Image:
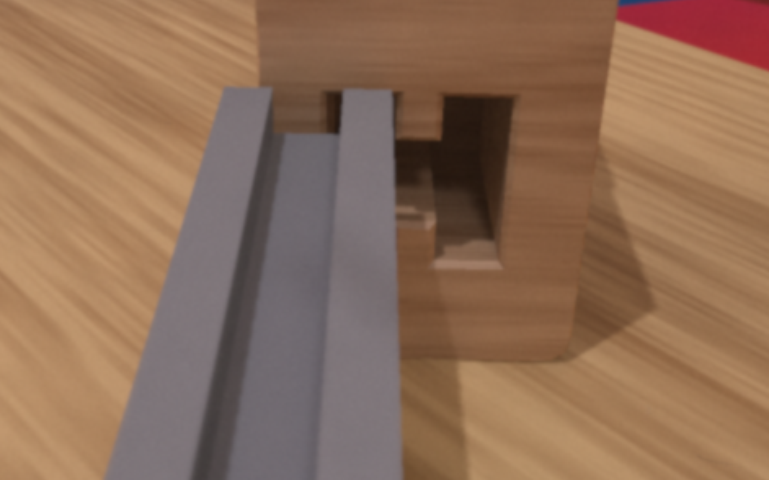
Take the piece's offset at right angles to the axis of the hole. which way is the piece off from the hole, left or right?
left
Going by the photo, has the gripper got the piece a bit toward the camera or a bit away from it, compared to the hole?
A bit toward the camera, 4 mm.
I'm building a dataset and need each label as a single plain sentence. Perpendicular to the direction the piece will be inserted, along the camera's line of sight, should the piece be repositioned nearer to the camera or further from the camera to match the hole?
It should be repositioned further from the camera.
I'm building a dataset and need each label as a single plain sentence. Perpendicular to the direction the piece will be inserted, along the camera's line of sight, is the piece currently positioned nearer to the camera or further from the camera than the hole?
It is positioned nearer to the camera.
